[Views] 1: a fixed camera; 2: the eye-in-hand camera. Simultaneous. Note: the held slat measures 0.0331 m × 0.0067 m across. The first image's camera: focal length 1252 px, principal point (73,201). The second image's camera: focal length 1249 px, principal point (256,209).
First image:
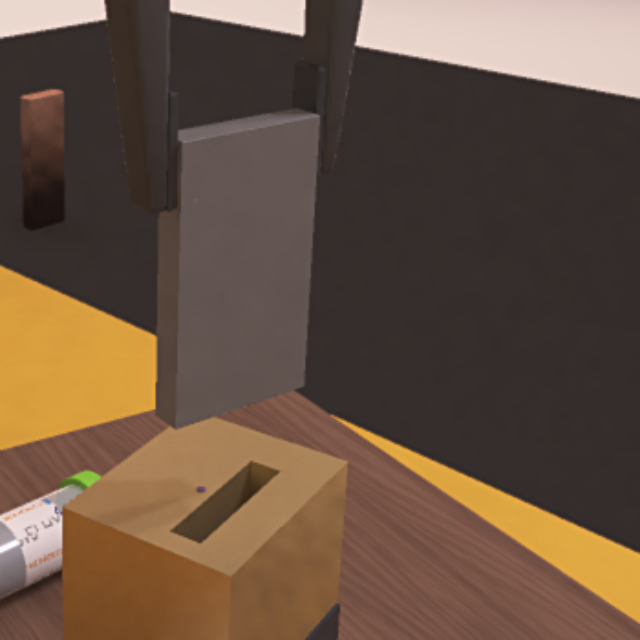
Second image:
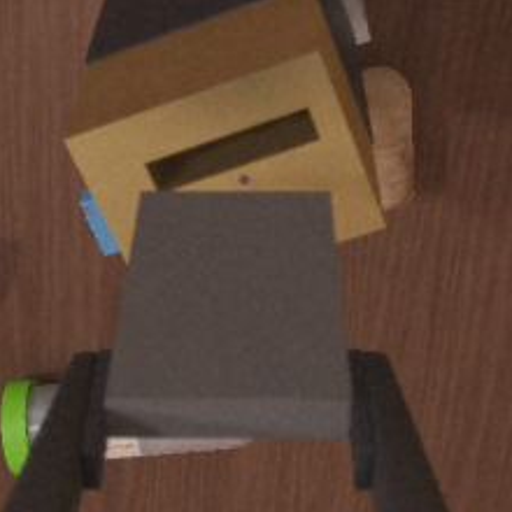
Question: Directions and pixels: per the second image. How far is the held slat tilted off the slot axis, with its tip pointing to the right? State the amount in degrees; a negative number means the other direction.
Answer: 0

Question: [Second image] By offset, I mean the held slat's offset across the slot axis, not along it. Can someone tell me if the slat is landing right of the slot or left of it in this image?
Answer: It's landing right of it.

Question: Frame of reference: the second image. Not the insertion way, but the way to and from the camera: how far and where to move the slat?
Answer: 1.4 mm farther from the camera

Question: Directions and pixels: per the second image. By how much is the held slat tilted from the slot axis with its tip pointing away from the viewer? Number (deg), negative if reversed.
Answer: 0

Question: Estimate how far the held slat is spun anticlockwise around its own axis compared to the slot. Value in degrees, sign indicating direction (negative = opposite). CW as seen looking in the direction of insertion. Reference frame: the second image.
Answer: -21
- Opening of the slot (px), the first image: (227,500)
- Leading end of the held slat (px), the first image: (231,401)
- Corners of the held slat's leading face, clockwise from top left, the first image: (155,416), (282,374), (303,387), (175,430)
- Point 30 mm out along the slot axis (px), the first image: (232,371)
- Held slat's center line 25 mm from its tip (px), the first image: (235,287)
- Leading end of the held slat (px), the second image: (235,207)
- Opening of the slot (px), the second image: (231,151)
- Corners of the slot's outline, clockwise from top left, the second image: (143,163), (308,107), (321,139), (158,194)
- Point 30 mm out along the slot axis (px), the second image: (228,231)
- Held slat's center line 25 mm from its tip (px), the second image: (233,285)
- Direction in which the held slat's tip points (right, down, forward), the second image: [0.00, -0.49, 0.87]
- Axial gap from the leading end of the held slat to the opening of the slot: 24.1 mm
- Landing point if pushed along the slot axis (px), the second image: (237,145)
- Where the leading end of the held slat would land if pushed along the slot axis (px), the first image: (227,504)
